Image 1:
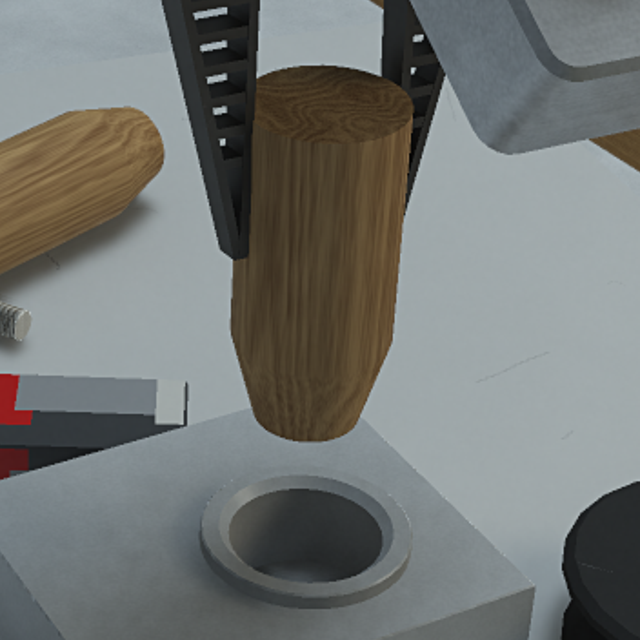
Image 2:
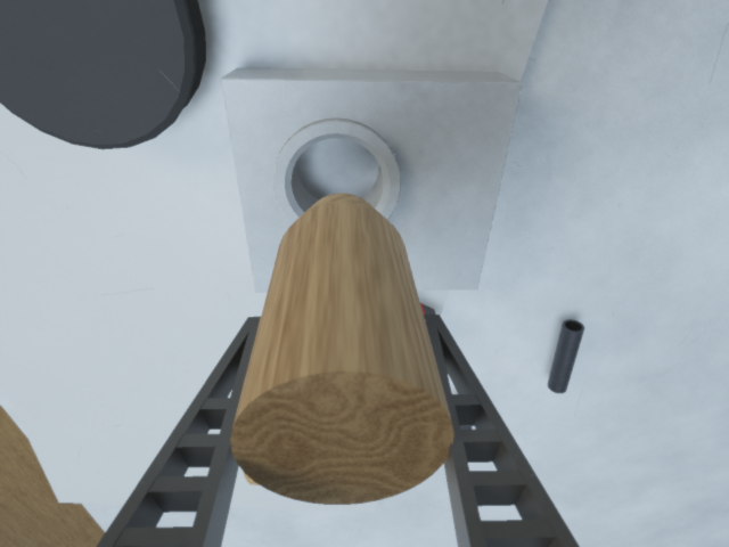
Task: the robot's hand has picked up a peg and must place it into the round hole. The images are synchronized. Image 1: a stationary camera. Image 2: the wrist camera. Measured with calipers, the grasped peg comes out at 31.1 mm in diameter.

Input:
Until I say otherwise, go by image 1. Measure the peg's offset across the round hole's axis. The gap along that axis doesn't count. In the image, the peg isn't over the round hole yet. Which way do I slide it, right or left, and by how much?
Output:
Right, 2 mm
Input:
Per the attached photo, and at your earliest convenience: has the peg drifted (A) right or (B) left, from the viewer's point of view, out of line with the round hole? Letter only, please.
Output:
B
